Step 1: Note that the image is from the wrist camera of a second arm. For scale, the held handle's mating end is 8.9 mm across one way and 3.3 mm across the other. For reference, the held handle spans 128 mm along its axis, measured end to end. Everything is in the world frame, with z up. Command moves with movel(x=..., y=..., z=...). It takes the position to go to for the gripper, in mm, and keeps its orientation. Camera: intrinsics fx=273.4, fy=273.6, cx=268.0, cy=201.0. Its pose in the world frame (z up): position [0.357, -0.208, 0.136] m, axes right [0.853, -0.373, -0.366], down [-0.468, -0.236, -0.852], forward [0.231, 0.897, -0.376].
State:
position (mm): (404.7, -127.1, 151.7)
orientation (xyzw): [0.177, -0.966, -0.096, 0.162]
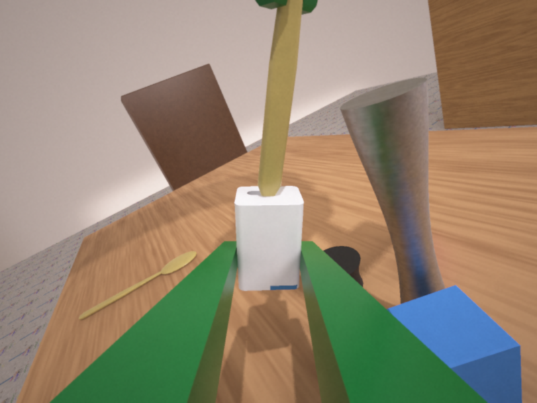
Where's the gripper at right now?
(404.7, -127.1, 151.7)

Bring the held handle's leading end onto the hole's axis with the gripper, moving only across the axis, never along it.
movel(x=403.5, y=-122.6, z=152.8)
